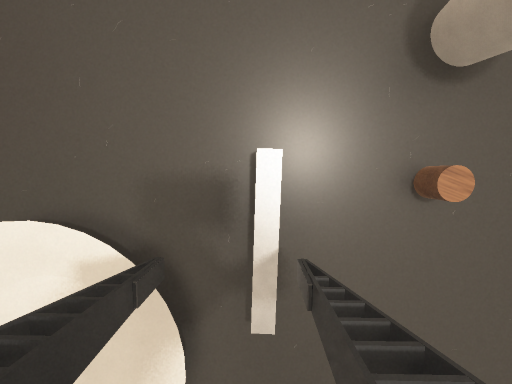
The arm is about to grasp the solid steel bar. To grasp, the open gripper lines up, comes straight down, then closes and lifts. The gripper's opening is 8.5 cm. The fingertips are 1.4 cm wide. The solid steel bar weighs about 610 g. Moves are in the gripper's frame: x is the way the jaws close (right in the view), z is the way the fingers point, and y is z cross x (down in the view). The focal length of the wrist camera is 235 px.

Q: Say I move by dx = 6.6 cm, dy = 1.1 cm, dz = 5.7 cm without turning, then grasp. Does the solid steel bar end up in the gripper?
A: No.

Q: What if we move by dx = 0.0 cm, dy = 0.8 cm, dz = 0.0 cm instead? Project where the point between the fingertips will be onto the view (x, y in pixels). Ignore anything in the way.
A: (230, 280)

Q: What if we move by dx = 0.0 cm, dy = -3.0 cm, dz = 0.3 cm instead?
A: (230, 222)

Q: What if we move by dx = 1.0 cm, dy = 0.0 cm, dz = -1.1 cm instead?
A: (244, 276)

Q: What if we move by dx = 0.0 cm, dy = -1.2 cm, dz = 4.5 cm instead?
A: (237, 232)

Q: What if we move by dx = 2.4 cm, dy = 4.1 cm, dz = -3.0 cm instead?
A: (269, 366)

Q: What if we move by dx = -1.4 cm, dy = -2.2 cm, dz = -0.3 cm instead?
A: (207, 235)

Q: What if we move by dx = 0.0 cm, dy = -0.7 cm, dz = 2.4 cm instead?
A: (234, 246)

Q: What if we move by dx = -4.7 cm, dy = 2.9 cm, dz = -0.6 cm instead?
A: (155, 315)
